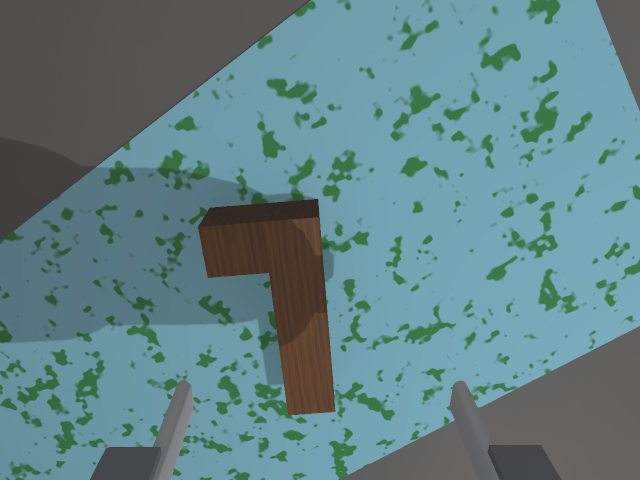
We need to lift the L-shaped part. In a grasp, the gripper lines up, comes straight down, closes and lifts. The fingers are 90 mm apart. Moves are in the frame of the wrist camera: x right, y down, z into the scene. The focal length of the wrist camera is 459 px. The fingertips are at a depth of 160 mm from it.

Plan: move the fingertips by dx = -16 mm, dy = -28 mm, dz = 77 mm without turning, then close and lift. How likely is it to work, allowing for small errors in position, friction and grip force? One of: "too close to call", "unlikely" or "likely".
too close to call

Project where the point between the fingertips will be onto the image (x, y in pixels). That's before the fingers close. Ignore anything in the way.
[291, 290]

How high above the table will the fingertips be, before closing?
12 mm

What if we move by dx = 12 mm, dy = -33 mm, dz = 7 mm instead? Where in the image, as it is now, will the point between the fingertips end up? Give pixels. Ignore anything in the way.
[356, 298]

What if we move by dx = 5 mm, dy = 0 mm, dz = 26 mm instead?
[335, 373]

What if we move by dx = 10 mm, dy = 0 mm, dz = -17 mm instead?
[356, 414]

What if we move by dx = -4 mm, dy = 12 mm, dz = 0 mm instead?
[311, 431]

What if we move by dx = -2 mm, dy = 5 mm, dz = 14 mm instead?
[316, 396]

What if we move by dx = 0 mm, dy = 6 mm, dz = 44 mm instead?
[322, 374]

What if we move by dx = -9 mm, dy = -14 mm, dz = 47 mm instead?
[301, 329]

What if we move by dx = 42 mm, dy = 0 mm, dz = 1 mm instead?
[443, 395]
